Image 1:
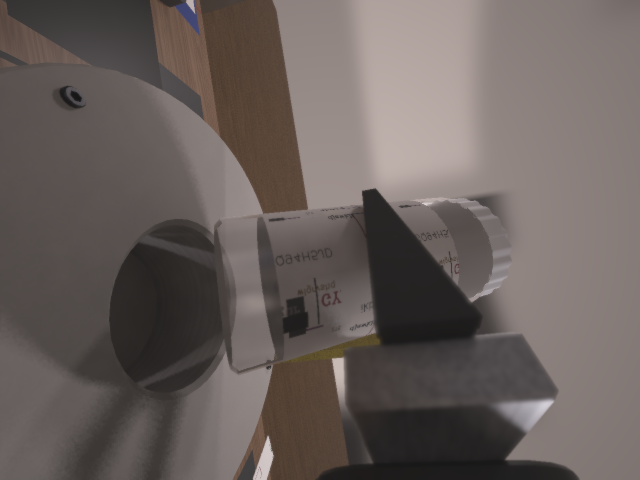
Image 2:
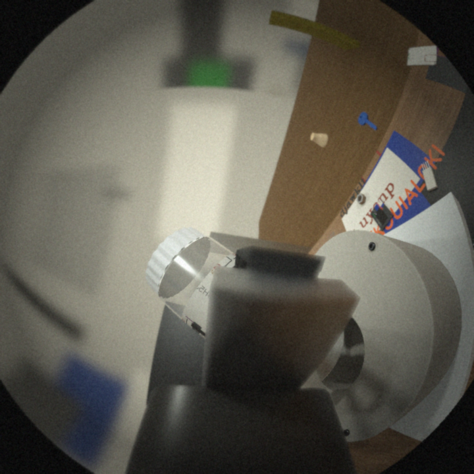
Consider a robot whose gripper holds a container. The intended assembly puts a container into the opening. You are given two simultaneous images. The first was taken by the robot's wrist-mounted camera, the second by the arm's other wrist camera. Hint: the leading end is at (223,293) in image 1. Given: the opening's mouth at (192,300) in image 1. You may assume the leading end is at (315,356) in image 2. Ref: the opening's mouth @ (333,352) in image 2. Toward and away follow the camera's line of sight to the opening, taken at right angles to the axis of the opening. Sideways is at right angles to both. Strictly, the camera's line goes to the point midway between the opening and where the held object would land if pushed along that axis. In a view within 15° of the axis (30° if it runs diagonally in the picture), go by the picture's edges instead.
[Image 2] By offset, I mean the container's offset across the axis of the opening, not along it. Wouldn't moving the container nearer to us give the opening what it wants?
Yes

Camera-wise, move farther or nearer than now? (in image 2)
Nearer

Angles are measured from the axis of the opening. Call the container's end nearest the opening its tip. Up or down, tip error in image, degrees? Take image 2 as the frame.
Down 29°
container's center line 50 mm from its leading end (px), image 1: (348,268)
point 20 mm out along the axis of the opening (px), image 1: (242,293)
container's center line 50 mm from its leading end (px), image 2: (253,319)
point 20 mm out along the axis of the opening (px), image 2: (308,355)
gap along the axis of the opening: 13.4 mm
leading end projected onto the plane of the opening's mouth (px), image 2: (332,354)
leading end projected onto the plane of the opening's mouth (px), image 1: (190,297)

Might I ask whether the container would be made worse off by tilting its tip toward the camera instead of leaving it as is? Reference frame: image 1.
Yes
